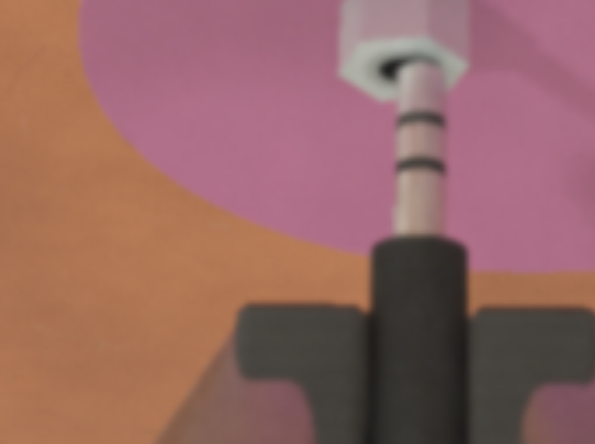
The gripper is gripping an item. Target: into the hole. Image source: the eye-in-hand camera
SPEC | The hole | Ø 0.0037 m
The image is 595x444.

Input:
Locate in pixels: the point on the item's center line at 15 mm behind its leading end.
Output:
(419, 266)

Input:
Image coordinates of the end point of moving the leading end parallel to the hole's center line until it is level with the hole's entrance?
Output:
(421, 66)

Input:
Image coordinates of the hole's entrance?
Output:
(403, 69)

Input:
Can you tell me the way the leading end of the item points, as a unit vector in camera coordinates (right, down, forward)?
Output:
[0.01, -0.83, 0.56]

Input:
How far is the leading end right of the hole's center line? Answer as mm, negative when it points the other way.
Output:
+1

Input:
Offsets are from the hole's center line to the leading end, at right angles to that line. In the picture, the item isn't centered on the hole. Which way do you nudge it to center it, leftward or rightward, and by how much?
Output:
Leftward, 1 mm

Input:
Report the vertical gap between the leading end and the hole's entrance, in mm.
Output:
0

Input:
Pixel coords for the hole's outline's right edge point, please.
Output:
(428, 70)

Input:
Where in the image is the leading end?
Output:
(421, 68)

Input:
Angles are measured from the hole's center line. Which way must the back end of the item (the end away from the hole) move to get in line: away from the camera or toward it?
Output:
Toward it
